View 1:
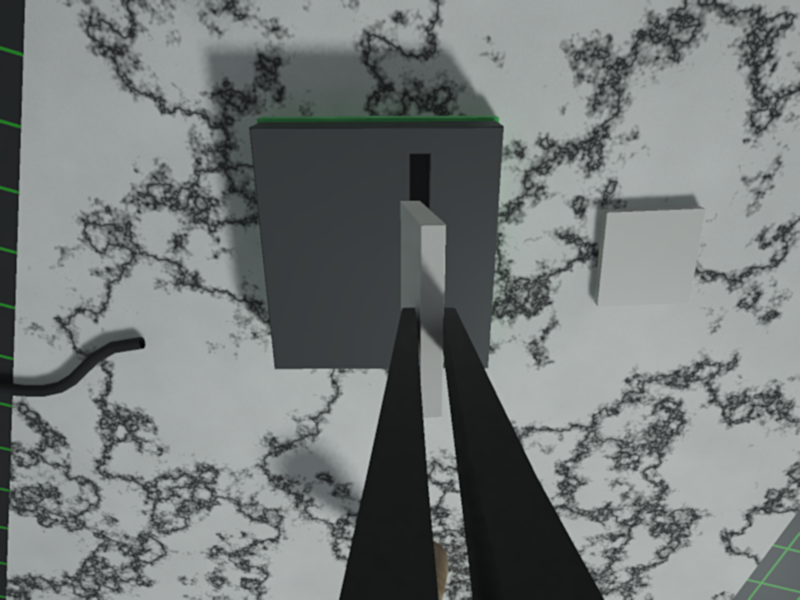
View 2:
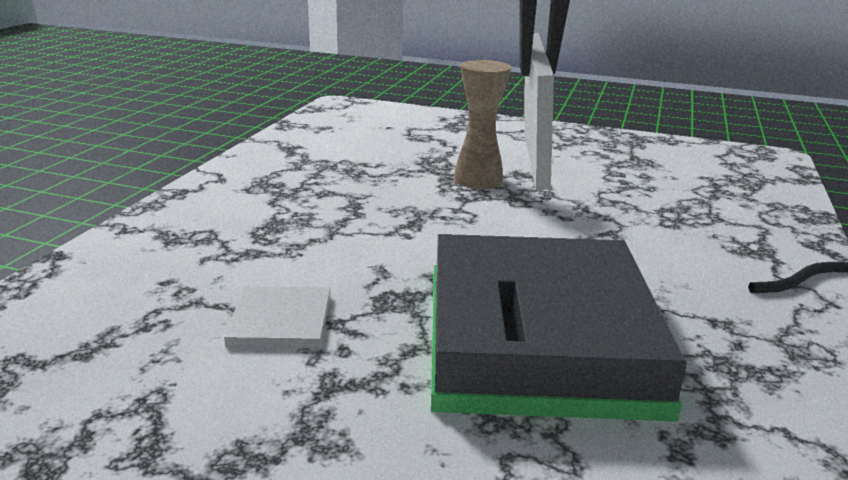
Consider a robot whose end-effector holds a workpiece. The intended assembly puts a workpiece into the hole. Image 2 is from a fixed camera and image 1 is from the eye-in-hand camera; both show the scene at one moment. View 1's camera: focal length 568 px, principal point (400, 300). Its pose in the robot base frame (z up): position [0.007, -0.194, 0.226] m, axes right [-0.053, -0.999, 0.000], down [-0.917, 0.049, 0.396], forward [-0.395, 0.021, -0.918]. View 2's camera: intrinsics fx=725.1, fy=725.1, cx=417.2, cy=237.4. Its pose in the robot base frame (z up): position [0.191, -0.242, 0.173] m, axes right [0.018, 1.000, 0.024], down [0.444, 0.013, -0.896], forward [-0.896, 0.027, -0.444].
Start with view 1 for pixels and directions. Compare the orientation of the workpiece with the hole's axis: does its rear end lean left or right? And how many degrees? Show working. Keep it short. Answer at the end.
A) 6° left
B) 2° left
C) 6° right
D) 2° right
Leading end at (410, 278)
30 mm back along its center line: (425, 312)
If it were straight, that would be at (412, 328)
The difference has a component of 14.8 px right
At about 4.63 px/mm, that's 14.8 / 4.63 = 3.2 mm
Its rear end leans asin(3.2 / 30) = 6° that way, so its leading end points left
=> C

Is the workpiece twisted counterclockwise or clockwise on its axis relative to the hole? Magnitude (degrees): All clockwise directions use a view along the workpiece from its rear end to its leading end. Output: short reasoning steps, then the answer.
Across its leading end, its midline runs from (400, 278) to (419, 278)
Matched to the hole, that would run from (400, 278) to (419, 278)
So it's rolled about 0°
=> 0°

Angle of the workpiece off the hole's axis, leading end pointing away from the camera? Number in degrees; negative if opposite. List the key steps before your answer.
Leading end at (410, 278)
30 mm back along its center line: (425, 312)
If it were straight, that would be at (412, 328)
The difference has a component of 13.8 px toward the camera
At about 4.19 px/mm, that's 13.8 / 4.19 = 3.3 mm
Its rear end leans asin(3.3 / 30) = 6° that way, so its leading end points away from the camera
=> 6
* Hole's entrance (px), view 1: (419, 214)
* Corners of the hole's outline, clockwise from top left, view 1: (409, 153), (429, 153), (427, 270), (409, 270)
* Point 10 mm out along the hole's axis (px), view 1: (419, 222)
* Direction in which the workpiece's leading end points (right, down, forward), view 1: [-0.10, -0.28, 0.95]
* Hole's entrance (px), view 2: (511, 308)
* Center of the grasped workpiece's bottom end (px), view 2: (536, 161)
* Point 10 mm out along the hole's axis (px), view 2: (513, 286)
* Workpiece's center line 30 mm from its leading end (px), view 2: (537, 79)
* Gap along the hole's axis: 59.8 mm
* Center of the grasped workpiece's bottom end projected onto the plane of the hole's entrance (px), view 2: (521, 307)
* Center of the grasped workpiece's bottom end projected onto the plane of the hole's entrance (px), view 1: (407, 218)

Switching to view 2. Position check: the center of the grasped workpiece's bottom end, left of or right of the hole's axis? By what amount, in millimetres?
Right, 4.0 mm

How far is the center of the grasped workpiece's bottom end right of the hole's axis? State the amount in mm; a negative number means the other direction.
4.0
